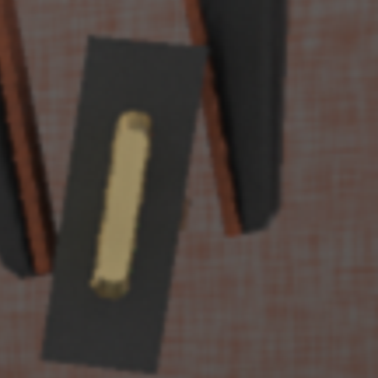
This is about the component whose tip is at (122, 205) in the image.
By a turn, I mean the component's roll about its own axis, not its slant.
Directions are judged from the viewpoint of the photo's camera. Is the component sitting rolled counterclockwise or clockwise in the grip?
clockwise
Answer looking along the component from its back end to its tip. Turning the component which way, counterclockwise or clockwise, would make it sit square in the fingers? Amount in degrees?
clockwise, 19 degrees
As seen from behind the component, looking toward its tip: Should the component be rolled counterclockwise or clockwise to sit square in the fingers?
clockwise
